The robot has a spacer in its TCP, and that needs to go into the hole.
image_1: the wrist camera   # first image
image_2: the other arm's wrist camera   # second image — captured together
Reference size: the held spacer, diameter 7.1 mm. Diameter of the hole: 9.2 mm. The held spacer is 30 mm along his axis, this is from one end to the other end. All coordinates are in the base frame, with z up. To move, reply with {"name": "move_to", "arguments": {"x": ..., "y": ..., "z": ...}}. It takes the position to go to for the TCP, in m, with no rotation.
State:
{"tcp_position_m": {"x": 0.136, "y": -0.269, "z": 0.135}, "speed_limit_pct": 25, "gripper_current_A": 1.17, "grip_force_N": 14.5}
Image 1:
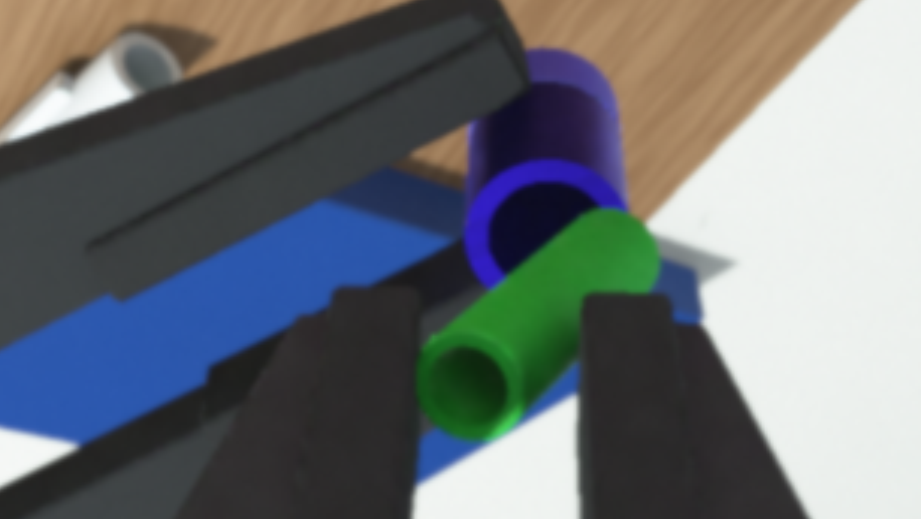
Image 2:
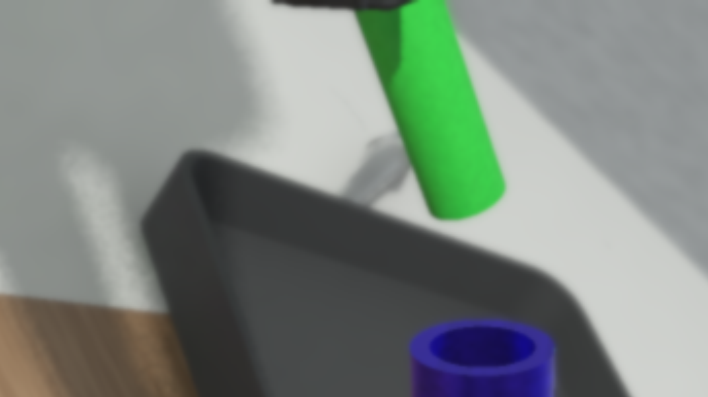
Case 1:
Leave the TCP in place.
{"name": "move_to", "arguments": {"x": 0.136, "y": -0.269, "z": 0.135}}
